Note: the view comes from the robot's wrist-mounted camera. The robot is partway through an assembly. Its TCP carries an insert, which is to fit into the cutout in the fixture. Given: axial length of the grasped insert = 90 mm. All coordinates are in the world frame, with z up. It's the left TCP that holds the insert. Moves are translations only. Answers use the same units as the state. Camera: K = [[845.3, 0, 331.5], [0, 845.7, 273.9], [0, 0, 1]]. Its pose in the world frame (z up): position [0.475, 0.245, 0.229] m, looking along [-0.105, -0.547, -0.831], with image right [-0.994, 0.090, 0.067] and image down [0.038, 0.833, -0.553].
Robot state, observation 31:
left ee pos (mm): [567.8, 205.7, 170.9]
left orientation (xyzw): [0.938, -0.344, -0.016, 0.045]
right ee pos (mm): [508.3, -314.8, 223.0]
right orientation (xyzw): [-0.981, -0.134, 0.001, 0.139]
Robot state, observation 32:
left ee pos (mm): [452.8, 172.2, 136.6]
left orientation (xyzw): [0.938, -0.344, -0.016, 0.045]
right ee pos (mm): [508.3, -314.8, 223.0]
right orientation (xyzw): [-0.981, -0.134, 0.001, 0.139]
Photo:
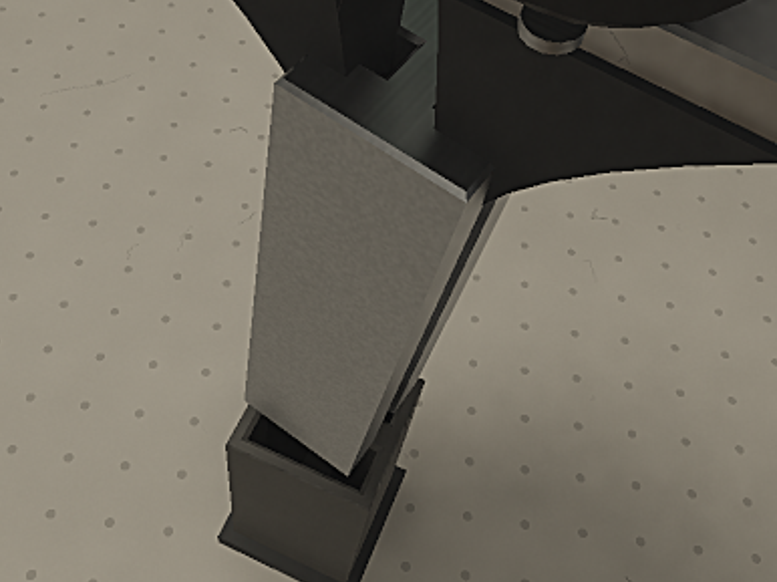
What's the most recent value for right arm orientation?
[-0.981, -0.134, 0.001, 0.139]
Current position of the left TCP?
[452.8, 172.2, 136.6]
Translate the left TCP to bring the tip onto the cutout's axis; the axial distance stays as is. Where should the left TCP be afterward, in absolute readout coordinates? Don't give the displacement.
[452.8, 172.3, 136.6]
